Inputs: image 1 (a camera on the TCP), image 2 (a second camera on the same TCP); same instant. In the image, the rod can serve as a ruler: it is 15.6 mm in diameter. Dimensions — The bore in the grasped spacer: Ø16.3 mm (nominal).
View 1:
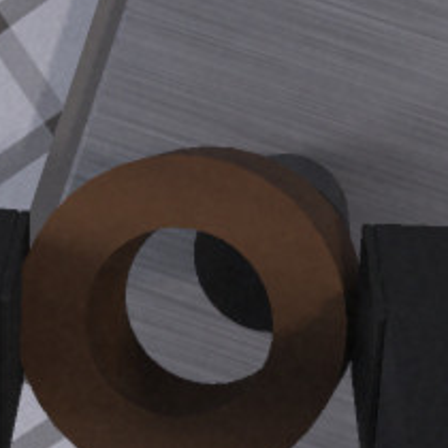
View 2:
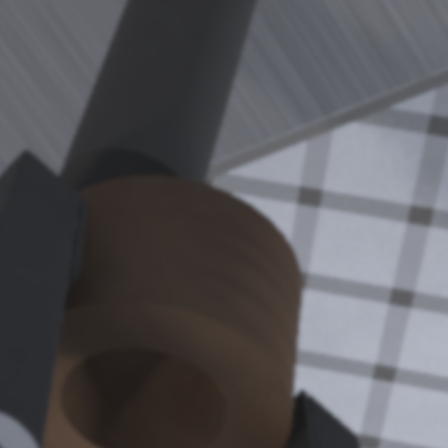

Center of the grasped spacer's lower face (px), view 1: (210, 298)
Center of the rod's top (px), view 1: (272, 254)
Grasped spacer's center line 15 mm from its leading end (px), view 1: (183, 318)
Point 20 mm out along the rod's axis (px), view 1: (265, 275)
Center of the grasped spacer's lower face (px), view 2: (163, 278)
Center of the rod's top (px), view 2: (123, 206)
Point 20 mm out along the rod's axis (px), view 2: (82, 328)
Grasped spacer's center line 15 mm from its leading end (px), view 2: (146, 384)
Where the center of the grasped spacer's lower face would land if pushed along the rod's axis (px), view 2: (180, 219)
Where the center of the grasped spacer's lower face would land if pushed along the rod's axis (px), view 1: (216, 286)
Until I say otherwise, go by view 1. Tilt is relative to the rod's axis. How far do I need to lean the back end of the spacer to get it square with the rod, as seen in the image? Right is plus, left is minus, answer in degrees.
5.5°
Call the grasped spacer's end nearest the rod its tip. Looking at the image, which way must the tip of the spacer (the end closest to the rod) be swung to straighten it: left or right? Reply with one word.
left
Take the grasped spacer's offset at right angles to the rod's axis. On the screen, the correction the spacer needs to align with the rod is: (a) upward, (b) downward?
(a) upward
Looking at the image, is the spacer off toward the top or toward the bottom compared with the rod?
It's off toward the bottom of the image.
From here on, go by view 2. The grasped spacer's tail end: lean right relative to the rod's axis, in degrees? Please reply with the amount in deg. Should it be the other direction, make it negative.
5.1
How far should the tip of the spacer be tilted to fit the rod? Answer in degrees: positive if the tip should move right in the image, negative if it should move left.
+5.1°
